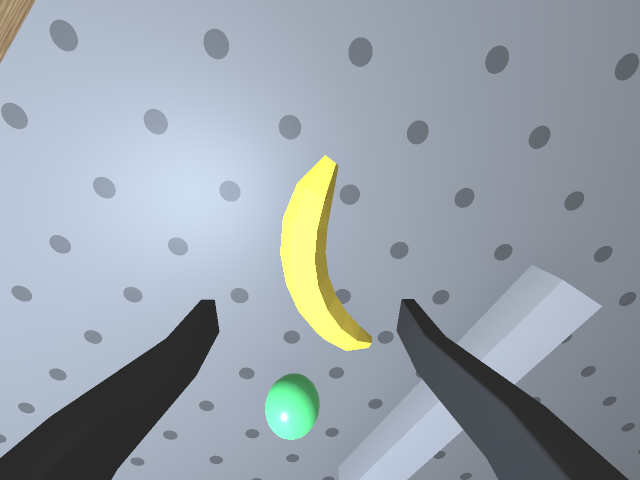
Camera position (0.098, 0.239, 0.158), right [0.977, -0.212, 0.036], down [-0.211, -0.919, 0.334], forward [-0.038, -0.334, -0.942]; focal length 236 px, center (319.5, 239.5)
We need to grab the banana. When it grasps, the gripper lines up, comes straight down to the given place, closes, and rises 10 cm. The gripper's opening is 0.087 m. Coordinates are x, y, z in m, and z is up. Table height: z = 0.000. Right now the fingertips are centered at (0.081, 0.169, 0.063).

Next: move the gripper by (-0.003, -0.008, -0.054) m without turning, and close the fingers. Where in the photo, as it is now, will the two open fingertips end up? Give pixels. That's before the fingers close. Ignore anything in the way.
(246, 277) and (369, 277)

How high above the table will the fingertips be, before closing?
0.010 m

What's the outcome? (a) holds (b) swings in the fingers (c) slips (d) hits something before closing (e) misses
a

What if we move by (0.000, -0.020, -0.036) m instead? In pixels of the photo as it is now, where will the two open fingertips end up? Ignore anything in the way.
(249, 306) and (382, 306)

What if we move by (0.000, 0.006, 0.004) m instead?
(209, 310) and (400, 310)

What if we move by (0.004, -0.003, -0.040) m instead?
(248, 278) and (384, 278)

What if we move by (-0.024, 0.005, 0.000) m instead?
(164, 317) and (348, 316)

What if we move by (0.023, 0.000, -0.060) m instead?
(279, 256) and (400, 256)

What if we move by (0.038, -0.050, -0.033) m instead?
(316, 334) and (444, 333)

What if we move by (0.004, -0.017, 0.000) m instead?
(237, 343) and (409, 341)

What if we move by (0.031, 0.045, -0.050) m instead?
(271, 192) and (413, 194)
